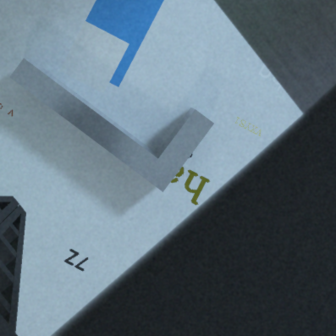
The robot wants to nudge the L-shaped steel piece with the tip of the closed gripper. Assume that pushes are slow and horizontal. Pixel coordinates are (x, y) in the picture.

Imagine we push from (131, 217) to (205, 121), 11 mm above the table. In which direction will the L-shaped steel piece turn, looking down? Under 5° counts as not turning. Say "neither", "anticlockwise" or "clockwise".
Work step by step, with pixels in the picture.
In the picture, it goes mostly up.
The center of mass is at (116, 127).
The push's line passes right of the center of mass.
Pushing up, right of the center of mass, turns it counterclockwise.
Answer: anticlockwise
